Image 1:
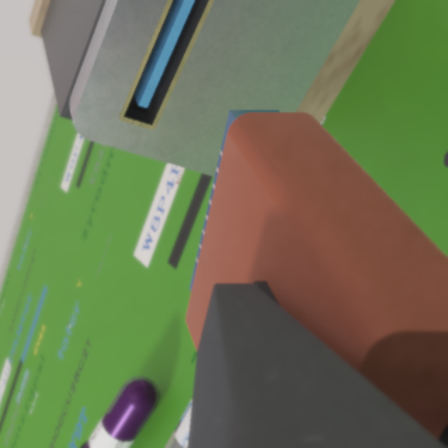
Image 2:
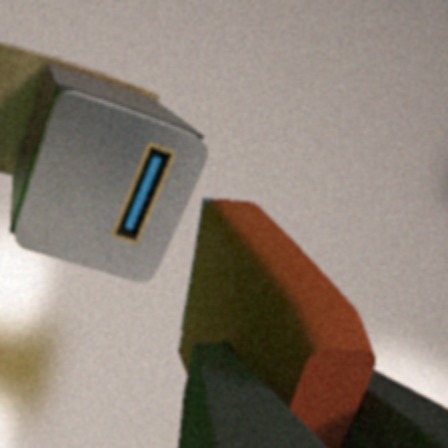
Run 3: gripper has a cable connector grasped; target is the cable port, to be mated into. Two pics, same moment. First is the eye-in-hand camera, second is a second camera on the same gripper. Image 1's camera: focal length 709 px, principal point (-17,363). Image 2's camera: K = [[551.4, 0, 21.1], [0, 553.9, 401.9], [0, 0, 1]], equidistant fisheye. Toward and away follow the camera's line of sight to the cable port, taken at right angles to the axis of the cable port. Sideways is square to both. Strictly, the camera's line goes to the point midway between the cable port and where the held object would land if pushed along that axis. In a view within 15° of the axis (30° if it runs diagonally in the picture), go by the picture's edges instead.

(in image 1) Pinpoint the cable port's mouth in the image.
(167,54)
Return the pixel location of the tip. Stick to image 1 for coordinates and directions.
(229,206)
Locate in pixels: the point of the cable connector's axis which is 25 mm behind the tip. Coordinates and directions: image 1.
(290,314)
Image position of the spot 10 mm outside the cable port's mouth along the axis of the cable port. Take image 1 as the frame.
(178,71)
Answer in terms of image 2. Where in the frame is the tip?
(206,266)
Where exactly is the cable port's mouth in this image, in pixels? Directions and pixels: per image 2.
(143,194)
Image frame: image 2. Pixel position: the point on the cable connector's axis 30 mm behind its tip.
(264,364)
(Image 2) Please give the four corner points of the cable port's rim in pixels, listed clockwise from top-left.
(150,146), (172,154), (135,241), (114,234)
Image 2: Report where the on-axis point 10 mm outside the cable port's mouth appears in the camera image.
(150,207)
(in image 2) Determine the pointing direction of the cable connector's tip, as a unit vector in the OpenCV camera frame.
[0.00, -0.64, 0.77]
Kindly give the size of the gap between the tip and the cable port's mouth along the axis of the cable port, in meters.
0.0527 m
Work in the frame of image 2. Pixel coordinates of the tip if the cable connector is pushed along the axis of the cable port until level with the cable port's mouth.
(149,180)
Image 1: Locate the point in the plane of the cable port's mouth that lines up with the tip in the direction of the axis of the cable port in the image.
(156,77)
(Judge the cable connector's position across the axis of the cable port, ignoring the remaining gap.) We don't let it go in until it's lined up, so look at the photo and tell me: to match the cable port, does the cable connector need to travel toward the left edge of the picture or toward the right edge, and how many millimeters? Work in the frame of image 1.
Toward the right edge, 3.7 mm
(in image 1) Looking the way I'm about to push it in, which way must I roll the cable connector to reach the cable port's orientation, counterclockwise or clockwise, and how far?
Clockwise, 16°.
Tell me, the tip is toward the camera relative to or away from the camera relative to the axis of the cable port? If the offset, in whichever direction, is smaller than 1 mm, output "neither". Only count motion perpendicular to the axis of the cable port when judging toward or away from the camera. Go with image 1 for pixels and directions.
Away
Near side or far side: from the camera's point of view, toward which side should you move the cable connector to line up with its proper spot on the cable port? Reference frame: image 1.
Near side
